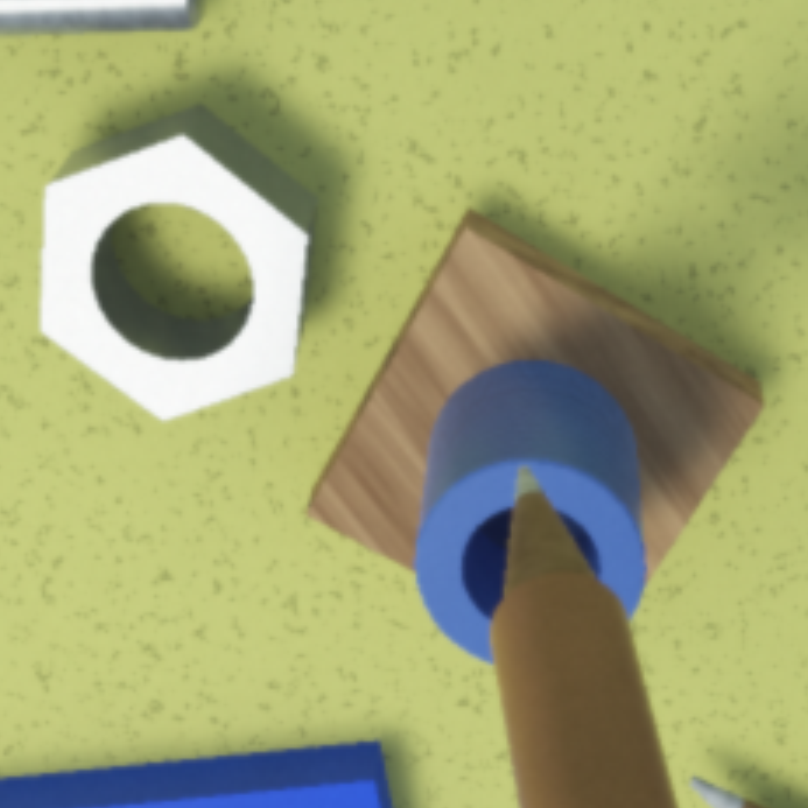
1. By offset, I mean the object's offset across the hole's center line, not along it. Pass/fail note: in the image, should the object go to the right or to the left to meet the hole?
To the right

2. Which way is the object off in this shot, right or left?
It's off to the left.

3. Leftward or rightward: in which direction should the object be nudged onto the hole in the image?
Rightward

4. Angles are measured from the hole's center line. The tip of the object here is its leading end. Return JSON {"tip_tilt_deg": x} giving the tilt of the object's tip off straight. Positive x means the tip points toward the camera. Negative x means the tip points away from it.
{"tip_tilt_deg": 7}

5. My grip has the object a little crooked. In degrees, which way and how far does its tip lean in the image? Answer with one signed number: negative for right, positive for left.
7°

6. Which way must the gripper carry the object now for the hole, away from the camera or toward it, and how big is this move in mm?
Away from the camera, 15.8 mm.
